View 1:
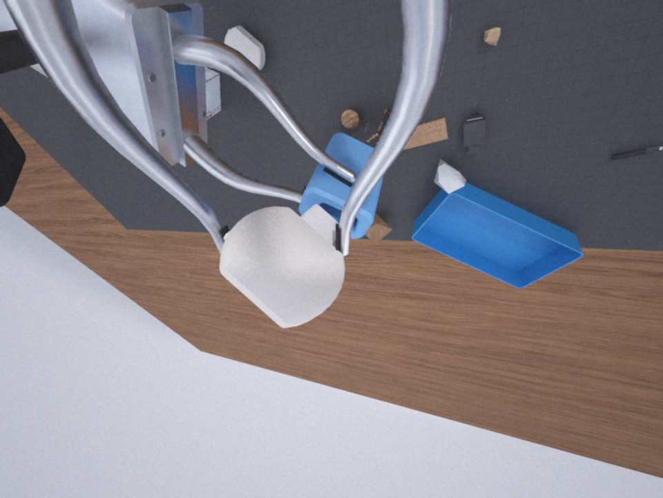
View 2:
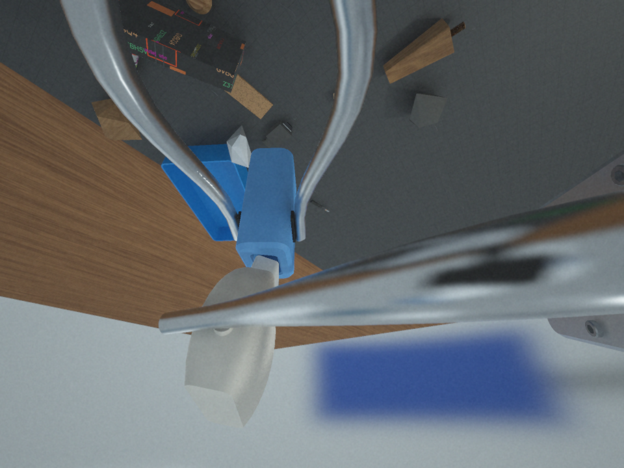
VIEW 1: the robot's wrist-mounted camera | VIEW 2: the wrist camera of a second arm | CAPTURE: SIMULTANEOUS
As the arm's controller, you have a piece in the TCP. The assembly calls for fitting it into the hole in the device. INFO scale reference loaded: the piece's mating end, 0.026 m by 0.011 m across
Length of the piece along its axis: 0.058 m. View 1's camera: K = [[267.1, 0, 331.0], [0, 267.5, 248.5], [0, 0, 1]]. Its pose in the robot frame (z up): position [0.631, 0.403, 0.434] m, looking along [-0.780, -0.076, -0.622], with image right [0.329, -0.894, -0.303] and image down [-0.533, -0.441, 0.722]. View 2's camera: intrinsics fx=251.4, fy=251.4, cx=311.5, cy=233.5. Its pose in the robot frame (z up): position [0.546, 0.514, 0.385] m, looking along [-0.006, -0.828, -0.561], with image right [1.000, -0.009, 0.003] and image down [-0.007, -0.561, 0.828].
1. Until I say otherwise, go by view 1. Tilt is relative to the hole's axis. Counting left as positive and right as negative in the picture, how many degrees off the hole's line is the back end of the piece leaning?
20°
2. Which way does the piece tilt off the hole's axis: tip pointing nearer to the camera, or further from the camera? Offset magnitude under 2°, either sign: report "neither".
Nearer
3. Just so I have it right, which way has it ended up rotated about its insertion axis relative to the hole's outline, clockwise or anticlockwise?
Clockwise
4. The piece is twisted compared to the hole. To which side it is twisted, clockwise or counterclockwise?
Clockwise
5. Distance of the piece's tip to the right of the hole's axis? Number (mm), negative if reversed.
-3.8
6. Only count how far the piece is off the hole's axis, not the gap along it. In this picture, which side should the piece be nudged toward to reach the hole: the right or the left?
It should be nudged toward the right.
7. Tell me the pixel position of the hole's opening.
(336, 217)
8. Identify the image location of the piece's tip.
(328, 220)
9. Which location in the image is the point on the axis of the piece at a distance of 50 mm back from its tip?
(264, 285)
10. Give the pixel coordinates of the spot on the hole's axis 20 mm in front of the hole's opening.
(327, 243)
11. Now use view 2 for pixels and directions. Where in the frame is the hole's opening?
(268, 266)
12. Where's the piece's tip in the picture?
(268, 274)
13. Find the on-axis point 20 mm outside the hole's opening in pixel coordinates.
(264, 304)
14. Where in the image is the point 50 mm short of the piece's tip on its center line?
(227, 383)
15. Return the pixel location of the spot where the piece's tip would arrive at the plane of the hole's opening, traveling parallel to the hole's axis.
(269, 263)
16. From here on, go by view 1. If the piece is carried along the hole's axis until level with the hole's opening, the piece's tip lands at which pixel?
(330, 213)
